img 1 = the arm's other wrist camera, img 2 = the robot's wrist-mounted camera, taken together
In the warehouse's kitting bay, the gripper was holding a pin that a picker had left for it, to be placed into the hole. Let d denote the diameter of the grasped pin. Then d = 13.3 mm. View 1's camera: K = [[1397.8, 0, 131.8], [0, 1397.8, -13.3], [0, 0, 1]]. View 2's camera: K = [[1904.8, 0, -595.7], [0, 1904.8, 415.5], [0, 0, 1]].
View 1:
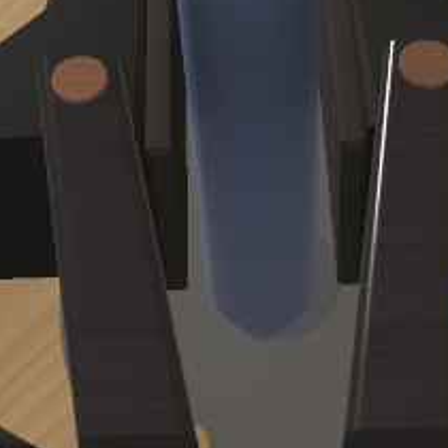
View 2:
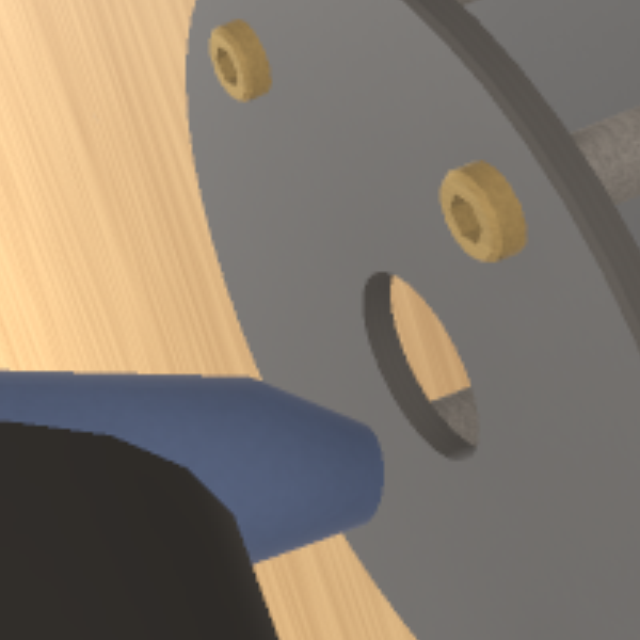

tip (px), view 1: (264, 313)
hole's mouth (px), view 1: (287, 283)
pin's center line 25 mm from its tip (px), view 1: (258, 198)
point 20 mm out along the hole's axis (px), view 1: (228, 236)
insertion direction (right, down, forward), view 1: [0.44, 0.45, 0.78]
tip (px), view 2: (357, 474)
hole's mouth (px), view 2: (418, 366)
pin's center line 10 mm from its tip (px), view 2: (213, 470)
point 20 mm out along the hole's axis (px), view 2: (148, 471)
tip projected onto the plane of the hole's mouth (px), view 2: (467, 432)
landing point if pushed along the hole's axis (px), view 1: (286, 329)
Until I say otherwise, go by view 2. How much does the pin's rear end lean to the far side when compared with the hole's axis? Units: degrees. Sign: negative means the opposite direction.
-11
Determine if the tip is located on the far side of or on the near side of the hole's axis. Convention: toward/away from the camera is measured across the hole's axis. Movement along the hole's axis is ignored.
near side
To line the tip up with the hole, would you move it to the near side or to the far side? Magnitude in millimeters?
3 mm to the far side
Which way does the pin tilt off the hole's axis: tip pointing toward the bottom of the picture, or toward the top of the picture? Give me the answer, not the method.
down
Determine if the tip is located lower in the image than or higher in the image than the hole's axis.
lower
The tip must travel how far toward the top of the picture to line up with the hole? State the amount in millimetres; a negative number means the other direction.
5
